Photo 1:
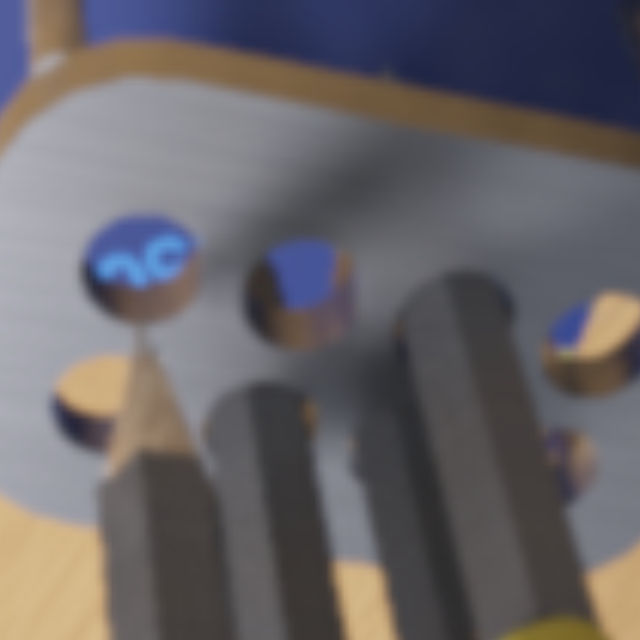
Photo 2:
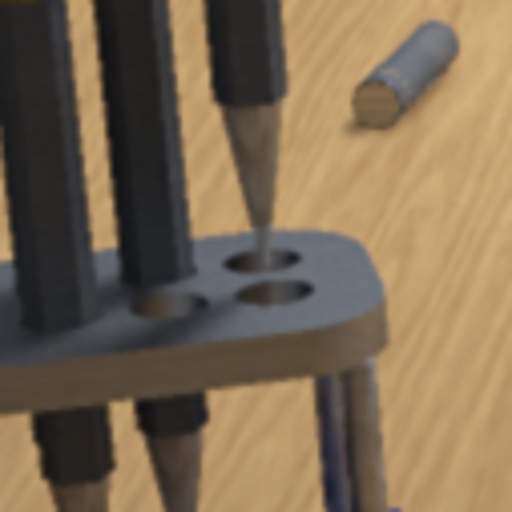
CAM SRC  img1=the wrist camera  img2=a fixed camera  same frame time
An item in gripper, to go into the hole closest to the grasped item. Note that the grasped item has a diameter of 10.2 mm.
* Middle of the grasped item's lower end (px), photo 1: (141, 328)
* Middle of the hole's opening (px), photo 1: (142, 271)
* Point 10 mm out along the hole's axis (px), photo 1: (150, 339)
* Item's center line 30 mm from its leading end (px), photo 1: (165, 557)
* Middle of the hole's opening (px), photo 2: (274, 292)
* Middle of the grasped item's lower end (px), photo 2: (265, 264)
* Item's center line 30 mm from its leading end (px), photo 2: (245, 43)
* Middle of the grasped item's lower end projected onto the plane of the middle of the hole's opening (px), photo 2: (267, 284)
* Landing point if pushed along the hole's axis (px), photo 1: (139, 310)
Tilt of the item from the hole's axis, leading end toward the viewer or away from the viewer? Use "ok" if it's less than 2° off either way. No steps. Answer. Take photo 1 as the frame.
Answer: ok
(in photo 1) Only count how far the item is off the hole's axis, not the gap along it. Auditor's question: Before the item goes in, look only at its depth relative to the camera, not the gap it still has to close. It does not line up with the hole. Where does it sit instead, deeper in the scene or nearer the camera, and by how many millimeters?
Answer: Deeper in the scene, 3.8 mm
